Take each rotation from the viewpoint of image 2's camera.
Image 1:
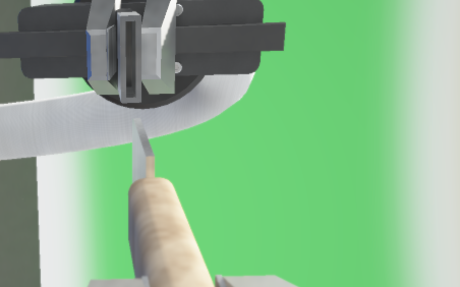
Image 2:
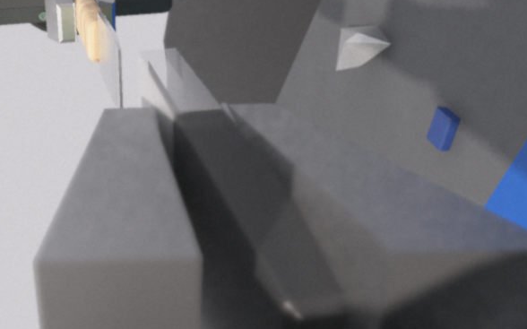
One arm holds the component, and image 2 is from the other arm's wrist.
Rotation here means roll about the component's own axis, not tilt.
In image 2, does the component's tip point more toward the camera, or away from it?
toward

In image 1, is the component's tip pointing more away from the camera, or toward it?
away
